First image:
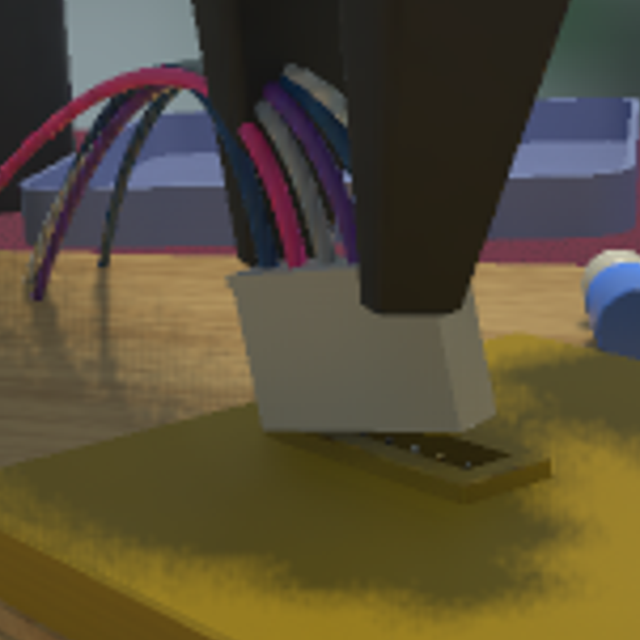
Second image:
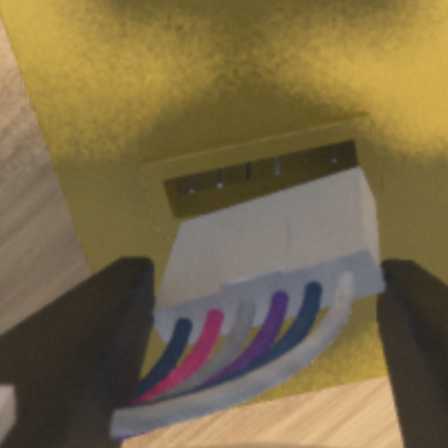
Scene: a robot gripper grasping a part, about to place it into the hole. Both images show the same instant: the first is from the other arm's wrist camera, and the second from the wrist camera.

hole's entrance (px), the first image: (400, 434)
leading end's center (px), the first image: (375, 424)
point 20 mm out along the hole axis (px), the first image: (394, 305)
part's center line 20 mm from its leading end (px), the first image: (349, 293)
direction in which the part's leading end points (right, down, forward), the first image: [0.20, 0.97, 0.15]
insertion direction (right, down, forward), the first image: [0.06, 0.97, 0.22]
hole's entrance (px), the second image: (263, 179)
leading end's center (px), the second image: (276, 210)
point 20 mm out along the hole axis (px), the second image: (265, 235)
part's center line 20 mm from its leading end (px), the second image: (266, 282)
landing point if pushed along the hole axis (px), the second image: (275, 202)
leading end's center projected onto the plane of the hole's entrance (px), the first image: (376, 444)

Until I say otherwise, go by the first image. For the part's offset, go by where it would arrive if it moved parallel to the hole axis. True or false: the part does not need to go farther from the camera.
False

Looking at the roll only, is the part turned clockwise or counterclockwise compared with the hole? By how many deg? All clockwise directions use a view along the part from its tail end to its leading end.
counterclockwise, 11.0°

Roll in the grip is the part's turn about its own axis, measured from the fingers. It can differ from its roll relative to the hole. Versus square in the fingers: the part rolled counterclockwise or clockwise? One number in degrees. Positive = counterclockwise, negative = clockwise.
24.5

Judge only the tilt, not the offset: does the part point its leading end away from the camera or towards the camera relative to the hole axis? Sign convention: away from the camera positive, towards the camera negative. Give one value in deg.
-3.4

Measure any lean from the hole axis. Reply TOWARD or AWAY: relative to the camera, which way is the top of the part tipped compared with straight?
AWAY

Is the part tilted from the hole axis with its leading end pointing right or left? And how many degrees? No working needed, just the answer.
right, 8.4°

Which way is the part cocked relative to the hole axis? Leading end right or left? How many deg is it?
right, 8.4°

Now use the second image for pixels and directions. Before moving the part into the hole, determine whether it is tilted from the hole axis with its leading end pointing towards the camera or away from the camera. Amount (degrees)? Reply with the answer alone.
towards, 5.7°

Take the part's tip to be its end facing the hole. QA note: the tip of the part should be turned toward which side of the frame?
Left

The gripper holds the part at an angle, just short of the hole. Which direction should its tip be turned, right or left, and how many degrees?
Left, 7.1 degrees

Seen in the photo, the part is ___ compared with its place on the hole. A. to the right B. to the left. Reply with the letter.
A
